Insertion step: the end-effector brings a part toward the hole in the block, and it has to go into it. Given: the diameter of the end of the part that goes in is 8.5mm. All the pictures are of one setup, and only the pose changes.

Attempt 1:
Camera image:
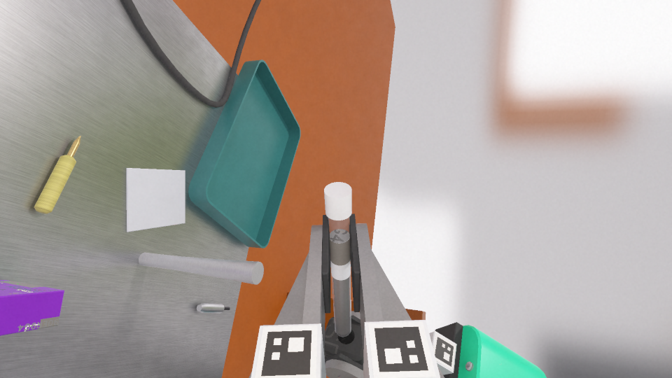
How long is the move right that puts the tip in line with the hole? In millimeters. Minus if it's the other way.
1.4
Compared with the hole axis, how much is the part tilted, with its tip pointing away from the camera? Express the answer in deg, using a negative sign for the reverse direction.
-8
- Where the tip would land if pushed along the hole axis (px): x=343, y=334

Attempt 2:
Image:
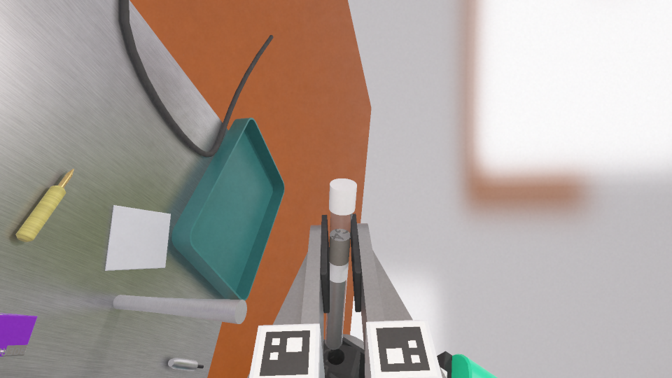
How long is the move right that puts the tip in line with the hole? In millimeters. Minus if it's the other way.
1.3
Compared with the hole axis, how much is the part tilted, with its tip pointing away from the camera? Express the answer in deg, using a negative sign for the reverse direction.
-4
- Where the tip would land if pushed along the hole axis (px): x=333, y=355

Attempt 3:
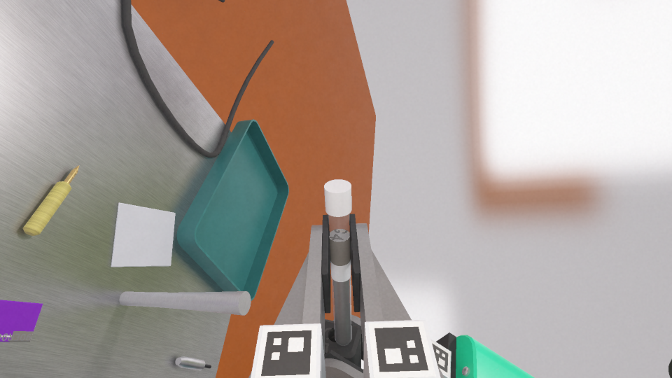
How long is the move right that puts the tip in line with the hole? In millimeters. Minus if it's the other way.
-3.3
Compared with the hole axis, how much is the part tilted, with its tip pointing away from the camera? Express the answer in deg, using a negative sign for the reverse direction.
0
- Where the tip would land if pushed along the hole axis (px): x=343, y=339

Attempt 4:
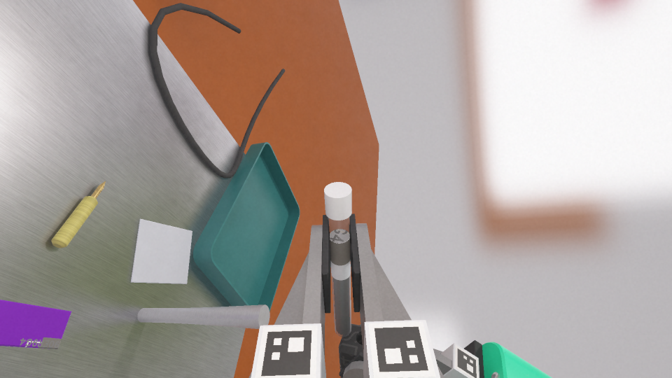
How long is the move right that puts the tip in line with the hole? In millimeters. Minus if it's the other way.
10.9
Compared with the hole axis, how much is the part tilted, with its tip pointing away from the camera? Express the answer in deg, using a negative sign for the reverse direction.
10
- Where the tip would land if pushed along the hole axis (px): x=343, y=333

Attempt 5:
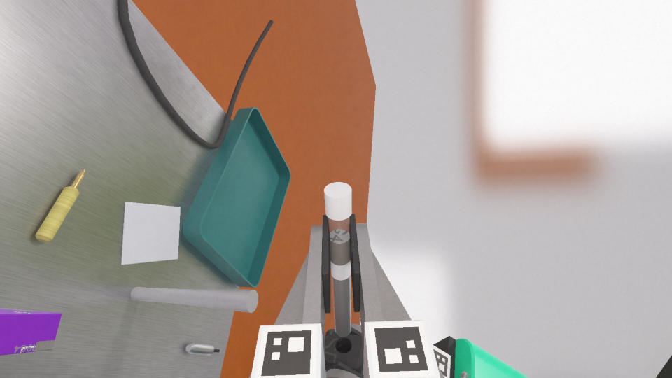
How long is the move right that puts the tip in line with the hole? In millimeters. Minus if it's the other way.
0.0
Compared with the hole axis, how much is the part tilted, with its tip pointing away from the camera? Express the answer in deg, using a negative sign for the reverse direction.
0
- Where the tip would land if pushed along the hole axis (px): x=343, y=345

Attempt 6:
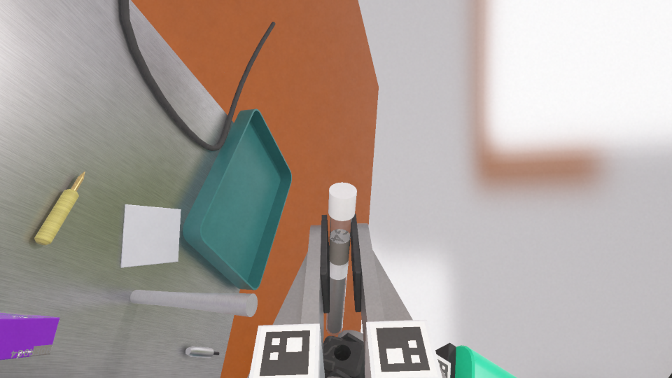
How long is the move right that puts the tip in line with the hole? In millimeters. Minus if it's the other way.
3.6
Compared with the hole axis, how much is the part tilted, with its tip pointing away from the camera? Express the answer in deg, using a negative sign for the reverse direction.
1
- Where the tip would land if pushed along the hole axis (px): x=335, y=345

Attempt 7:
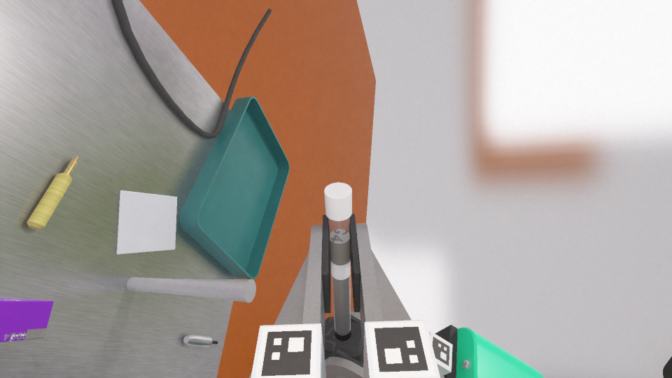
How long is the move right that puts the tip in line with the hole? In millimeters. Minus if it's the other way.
0.0
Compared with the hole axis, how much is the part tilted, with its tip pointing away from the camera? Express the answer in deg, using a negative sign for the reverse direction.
0
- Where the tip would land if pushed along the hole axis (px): x=342, y=333

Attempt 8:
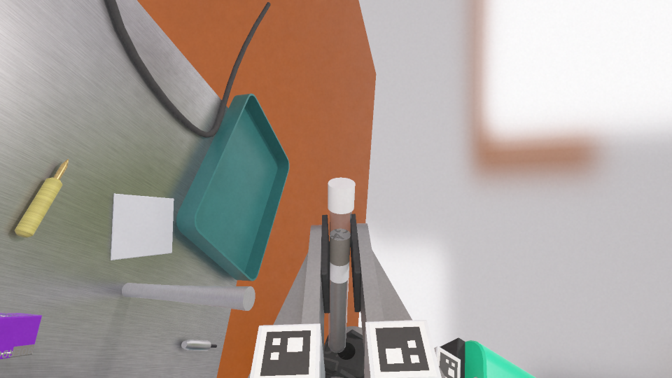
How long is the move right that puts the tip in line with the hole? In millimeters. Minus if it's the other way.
4.5
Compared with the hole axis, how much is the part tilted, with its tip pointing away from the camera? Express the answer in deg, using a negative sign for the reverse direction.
-10
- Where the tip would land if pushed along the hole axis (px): x=337, y=350
